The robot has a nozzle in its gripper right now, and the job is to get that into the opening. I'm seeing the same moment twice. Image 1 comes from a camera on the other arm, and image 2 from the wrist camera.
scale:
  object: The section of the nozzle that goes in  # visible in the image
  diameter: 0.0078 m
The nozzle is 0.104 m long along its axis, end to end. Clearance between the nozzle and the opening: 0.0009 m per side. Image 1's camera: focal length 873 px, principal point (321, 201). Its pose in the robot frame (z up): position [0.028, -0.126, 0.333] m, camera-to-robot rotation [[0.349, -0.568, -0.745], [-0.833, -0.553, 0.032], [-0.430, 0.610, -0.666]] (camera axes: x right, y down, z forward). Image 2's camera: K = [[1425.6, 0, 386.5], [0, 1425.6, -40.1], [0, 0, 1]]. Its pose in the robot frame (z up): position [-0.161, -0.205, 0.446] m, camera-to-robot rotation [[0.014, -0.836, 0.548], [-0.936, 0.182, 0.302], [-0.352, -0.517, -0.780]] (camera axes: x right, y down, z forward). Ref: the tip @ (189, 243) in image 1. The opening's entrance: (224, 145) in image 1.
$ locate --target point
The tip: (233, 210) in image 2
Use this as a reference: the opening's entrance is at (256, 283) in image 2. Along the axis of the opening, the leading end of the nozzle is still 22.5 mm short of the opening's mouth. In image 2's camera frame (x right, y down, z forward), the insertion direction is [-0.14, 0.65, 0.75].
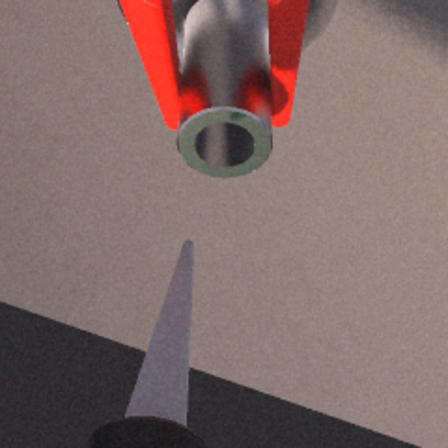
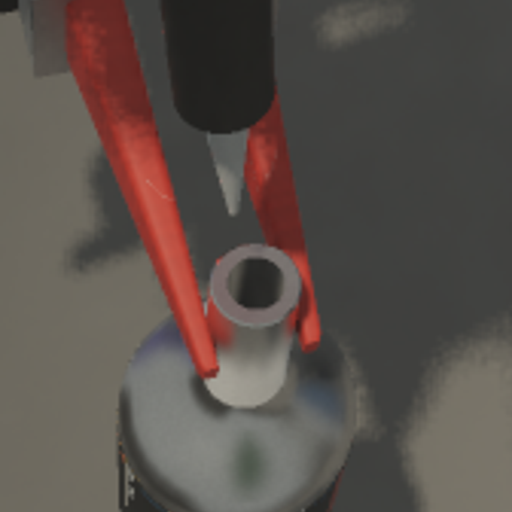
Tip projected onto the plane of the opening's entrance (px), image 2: (226, 279)
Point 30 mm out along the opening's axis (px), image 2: (269, 188)
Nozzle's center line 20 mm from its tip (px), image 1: (166, 362)
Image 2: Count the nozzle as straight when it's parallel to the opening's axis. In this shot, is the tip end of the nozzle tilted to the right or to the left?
It's tilted to the right.
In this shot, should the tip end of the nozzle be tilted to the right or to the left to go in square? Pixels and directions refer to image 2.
It should be tilted to the left.
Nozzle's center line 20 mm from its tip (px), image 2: (227, 139)
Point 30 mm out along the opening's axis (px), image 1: (222, 293)
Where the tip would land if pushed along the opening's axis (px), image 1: (194, 137)
